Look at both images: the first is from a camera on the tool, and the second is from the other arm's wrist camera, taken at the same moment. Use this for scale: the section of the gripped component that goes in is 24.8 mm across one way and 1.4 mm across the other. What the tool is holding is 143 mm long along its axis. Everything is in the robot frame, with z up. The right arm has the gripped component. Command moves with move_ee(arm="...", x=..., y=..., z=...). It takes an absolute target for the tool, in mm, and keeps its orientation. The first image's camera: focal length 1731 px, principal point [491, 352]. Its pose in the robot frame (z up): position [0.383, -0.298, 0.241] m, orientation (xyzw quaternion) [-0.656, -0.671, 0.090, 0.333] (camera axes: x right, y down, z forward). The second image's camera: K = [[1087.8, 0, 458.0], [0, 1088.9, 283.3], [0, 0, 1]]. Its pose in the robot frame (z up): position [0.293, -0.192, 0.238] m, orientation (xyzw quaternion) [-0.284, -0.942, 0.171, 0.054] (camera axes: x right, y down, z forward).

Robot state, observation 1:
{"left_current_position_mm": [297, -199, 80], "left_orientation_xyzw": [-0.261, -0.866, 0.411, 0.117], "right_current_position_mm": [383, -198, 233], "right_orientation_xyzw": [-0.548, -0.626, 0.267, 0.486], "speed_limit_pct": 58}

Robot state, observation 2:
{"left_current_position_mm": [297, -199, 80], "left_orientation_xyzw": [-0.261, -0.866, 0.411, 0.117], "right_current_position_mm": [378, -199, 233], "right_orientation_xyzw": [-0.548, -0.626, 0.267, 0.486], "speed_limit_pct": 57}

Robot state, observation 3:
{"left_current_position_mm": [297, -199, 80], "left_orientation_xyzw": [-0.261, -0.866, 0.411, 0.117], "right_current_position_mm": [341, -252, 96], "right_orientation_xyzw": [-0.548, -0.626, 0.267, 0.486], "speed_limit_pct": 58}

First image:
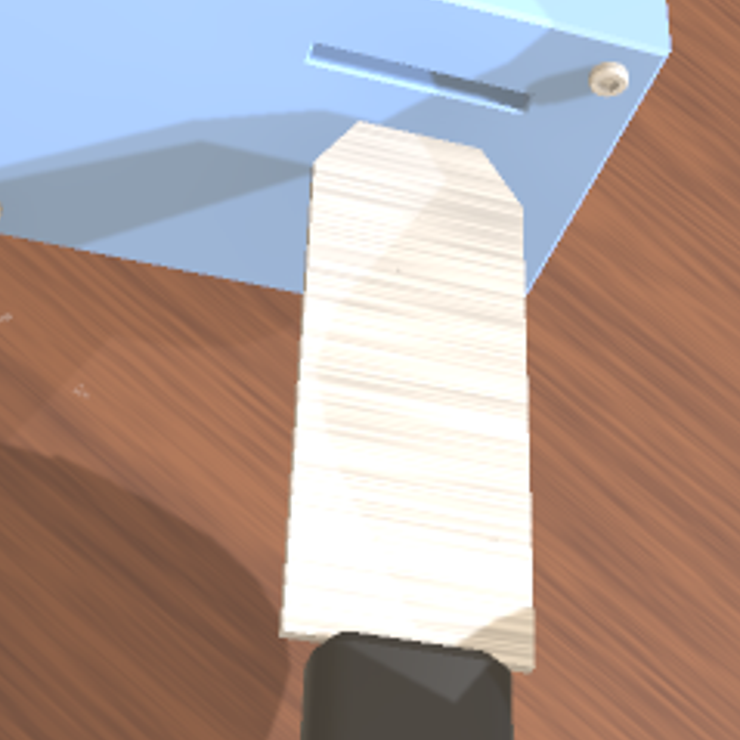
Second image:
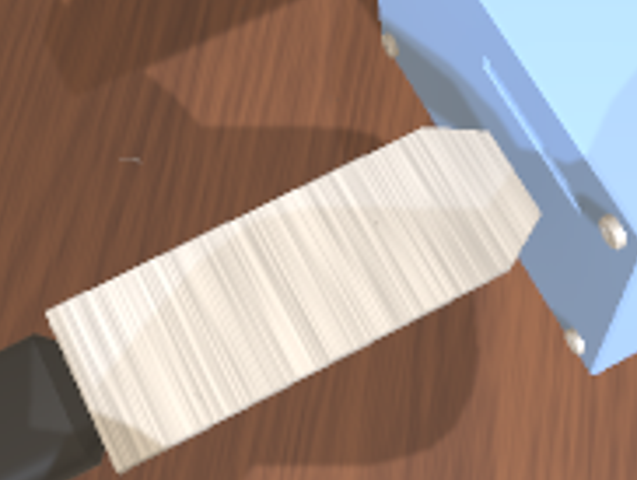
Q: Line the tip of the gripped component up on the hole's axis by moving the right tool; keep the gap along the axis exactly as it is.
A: move_ee(arm="right", x=341, y=-254, z=102)
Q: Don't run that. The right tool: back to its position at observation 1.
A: move_ee(arm="right", x=383, y=-198, z=233)
